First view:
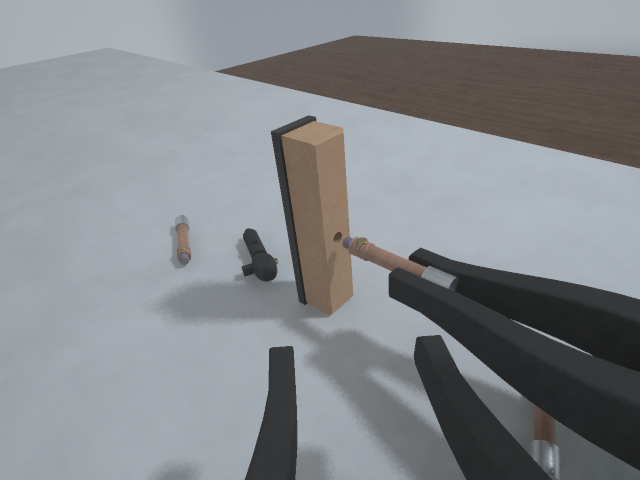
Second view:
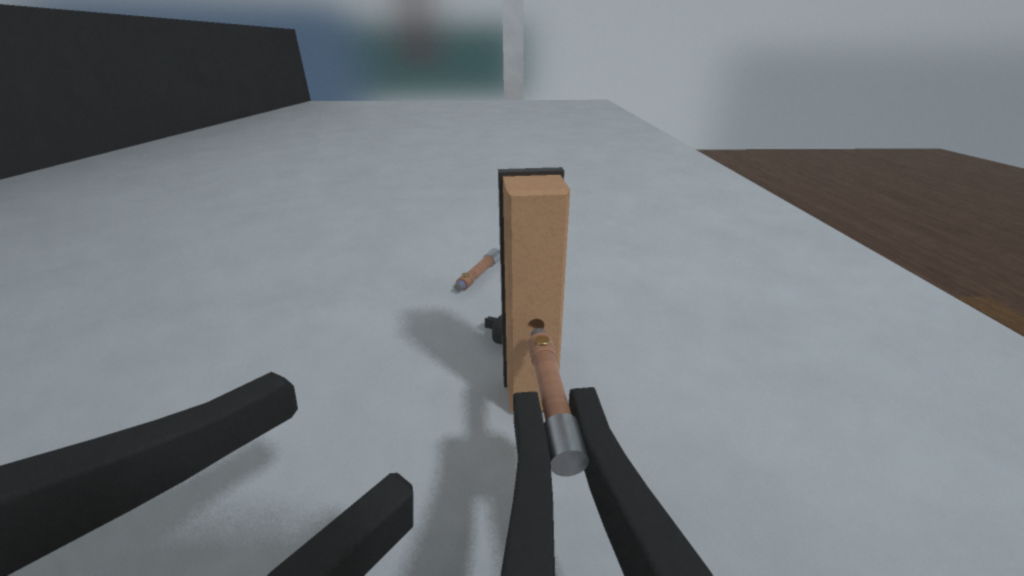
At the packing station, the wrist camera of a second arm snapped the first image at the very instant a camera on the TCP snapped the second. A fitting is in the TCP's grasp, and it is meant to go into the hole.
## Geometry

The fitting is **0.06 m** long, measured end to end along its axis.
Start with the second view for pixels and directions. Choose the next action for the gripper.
It's lined up and straight, so guide it straight in.
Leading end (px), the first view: (346,241)
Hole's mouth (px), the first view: (337,238)
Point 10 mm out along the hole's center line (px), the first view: (352,244)
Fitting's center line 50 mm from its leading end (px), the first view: (432,280)
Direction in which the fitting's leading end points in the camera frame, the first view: [-0.73, -0.34, 0.60]
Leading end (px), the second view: (538,334)
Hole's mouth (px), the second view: (536,325)
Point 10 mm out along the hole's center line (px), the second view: (539,340)
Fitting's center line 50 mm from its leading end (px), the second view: (562,435)
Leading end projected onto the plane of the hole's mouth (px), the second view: (536,325)
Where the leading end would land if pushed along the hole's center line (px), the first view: (337,238)
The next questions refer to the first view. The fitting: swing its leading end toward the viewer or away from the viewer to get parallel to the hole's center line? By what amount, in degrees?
0°
